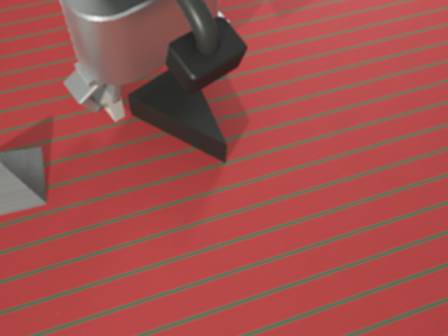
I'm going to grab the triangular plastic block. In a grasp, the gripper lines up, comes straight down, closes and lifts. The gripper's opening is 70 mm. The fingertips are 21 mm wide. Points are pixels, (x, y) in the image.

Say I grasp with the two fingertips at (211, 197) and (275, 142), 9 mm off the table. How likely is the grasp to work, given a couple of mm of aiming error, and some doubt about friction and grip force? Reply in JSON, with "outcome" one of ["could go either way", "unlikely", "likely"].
{"outcome": "unlikely"}
